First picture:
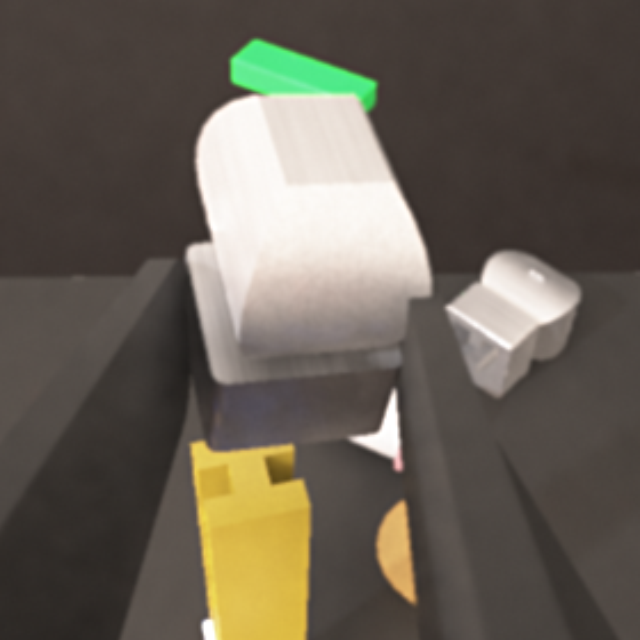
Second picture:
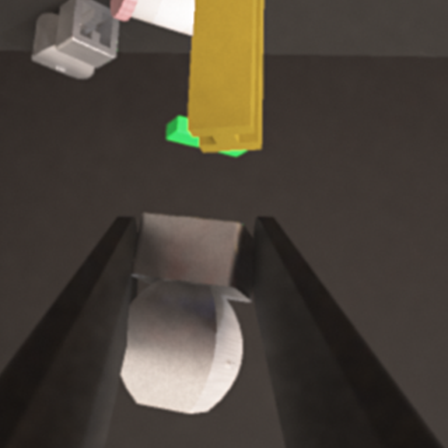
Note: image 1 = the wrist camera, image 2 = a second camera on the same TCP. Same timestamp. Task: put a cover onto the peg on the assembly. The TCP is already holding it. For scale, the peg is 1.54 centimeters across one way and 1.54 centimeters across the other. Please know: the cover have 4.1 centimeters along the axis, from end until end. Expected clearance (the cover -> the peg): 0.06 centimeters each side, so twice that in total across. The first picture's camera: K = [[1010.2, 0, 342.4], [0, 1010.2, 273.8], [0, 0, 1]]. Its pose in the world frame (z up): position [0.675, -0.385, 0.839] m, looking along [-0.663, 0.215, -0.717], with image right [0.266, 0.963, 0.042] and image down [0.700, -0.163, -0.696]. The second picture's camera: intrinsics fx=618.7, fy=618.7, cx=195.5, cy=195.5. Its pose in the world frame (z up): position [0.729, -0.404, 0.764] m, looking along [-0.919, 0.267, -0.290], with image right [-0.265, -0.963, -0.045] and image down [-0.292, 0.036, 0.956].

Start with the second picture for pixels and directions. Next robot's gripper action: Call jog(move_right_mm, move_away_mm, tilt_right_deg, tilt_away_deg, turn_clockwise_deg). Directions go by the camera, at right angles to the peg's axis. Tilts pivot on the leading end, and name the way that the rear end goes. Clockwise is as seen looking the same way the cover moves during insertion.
jog(4.6, -1.4, 7, -2, -1)
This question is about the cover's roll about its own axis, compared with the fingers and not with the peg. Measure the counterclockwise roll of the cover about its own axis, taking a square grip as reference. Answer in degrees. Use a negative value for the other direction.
15
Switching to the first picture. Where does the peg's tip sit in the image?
[249, 474]
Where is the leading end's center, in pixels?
[279, 374]
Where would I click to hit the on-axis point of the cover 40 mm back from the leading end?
[321, 144]
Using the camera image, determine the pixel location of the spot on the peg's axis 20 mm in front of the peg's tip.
[245, 395]
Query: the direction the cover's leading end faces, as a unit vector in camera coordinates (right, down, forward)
[-0.16, 0.71, 0.69]
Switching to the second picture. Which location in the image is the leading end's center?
[203, 229]
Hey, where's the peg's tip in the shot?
[225, 139]
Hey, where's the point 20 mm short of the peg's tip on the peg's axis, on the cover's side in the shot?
[222, 217]
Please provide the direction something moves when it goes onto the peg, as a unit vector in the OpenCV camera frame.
[0.05, -0.96, 0.29]
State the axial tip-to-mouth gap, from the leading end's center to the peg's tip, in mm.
23.0 mm
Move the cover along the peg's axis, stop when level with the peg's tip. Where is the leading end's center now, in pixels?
[206, 141]
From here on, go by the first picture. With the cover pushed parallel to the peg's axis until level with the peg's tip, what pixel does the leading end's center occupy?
[279, 466]
